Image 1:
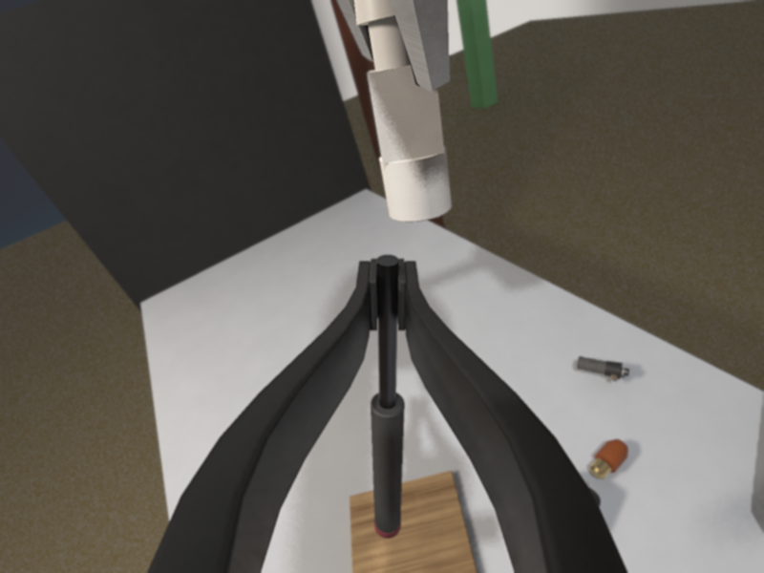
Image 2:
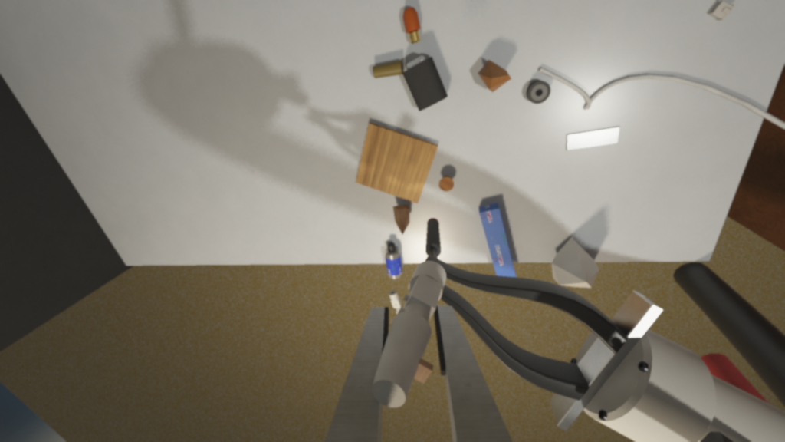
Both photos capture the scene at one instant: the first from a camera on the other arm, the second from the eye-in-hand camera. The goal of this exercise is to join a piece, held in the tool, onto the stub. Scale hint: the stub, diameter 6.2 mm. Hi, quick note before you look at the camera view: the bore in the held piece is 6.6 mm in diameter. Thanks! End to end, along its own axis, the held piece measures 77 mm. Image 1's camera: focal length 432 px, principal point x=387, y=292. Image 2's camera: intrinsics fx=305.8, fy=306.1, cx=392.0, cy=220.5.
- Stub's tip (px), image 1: x=387, y=260
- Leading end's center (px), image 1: x=420, y=210
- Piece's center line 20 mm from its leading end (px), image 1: x=409, y=134
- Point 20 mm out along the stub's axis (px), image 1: x=387, y=191
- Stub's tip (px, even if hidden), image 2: x=433, y=283
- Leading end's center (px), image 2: x=430, y=274
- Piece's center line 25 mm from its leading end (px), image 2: x=421, y=300
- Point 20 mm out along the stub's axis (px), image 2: x=433, y=300
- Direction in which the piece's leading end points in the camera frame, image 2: [0.28, -0.33, 0.90]
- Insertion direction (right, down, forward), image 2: [0.13, -0.23, 0.96]
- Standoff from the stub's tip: 12.0 mm
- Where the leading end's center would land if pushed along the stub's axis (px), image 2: x=430, y=266
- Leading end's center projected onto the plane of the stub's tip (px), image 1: x=418, y=248
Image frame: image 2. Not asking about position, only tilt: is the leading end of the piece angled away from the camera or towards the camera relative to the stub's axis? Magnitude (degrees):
6° towards
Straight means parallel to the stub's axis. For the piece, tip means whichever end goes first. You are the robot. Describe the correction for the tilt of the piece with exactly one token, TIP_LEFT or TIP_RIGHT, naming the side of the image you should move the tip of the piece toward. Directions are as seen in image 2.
TIP_LEFT
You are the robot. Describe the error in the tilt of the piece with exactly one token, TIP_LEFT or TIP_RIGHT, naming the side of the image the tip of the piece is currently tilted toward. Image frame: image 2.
TIP_RIGHT
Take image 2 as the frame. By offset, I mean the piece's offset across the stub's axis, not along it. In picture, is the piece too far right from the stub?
No
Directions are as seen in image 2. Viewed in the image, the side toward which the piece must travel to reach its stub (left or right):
Right
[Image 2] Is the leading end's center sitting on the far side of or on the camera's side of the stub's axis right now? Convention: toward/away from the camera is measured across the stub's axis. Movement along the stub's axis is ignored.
Camera's side
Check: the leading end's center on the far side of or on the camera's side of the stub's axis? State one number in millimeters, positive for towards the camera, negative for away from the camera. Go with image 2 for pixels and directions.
10.8
